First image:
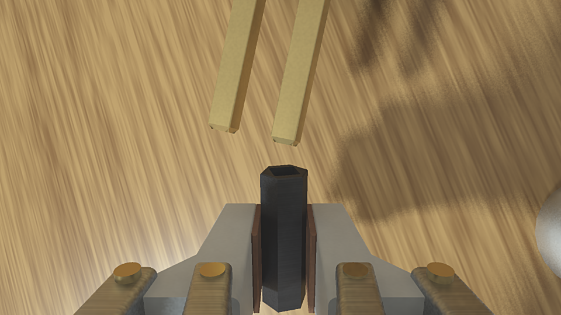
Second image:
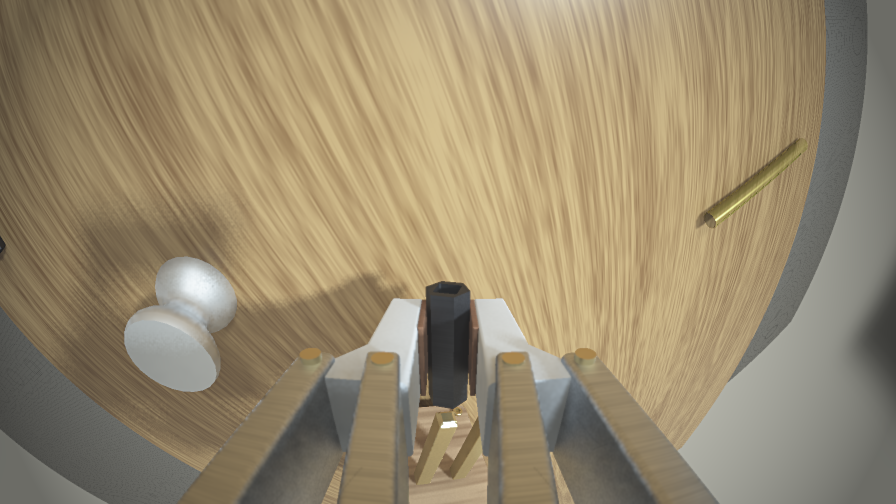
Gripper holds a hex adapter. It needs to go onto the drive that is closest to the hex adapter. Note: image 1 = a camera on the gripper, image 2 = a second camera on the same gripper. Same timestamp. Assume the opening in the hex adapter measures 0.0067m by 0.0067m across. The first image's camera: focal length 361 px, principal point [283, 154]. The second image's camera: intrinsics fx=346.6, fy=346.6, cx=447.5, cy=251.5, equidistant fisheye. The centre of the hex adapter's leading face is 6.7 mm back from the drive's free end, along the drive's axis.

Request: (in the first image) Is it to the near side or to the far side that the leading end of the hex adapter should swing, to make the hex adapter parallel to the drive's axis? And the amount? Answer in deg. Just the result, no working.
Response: Far side, 15°
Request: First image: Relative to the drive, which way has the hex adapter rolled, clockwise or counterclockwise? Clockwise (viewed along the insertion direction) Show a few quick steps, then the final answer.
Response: Across its leading end, its midline runs from [261, 173] to [306, 169]
Matched to the drive, that would run from [262, 169] to [307, 173]
So it's rolled about 31° clockwise
Answer: Clockwise
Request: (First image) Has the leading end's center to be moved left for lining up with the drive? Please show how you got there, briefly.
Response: Leading end at [284, 171], drive at [284, 144]
Gap along the axis ≈ 6.7 mm
Pushed straight on, it lands at [289, 145]
Its miss has a component of 5.4 px right
Scale that way ≈ 3.97 px/mm
Offset = 5.4 / 3.97 = 1.4 mm
Answer: Yes
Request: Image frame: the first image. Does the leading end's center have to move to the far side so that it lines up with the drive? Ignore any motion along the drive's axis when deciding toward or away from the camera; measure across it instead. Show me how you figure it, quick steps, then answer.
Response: The first image: leading end at [284, 171], drive at [284, 144]
The second image: leading end at [447, 397], drive at [447, 417]
Let g be the gap along the axis, d the offset away from the first image's camera, and s the offset to the right in the first image
s ≈ 1.4 mm
In the first image it looks 6.8 mm out along the axis: 1.0 g + 0.01 d = 6.8
In the second image it looks 6.1 mm out along the axis: 0.57 g + 0.78 d - 0.26 s = 6.1
Solving: g = 6.8 mm, d = 3.3 mm
Answer: No
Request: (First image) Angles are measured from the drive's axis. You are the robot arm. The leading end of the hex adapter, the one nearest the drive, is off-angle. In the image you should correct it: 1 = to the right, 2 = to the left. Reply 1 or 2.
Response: 1
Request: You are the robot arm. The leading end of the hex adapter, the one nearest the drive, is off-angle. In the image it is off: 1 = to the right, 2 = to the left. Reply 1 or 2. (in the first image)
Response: 2
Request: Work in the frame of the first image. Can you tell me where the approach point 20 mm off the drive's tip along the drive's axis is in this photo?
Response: [267, 222]
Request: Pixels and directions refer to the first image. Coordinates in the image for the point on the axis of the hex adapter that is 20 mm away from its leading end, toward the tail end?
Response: [284, 240]
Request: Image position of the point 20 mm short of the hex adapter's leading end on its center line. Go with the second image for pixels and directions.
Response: [447, 345]
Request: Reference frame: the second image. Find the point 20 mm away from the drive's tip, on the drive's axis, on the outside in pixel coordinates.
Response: [461, 381]
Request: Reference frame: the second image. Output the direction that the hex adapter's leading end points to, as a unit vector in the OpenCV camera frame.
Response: [0.00, 0.96, 0.27]
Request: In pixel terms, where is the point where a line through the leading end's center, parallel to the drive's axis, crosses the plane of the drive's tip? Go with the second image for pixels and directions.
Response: [443, 408]
